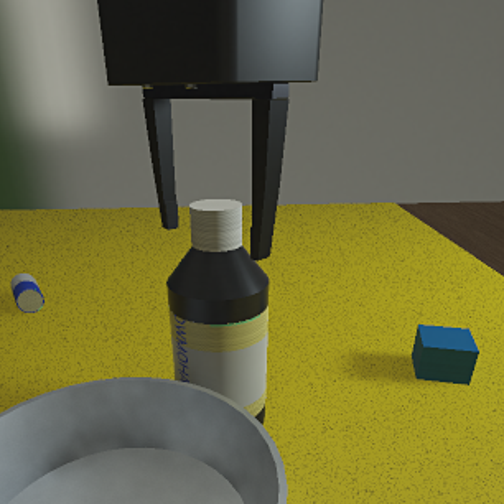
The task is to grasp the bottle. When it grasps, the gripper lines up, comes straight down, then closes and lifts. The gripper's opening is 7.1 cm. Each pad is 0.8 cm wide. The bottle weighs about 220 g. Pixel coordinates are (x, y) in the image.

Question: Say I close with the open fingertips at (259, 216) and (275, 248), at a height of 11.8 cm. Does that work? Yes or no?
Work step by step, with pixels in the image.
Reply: Way in: clear.
Between the pads: nothing. They close 1.3 cm to the side of it.
Answer: No
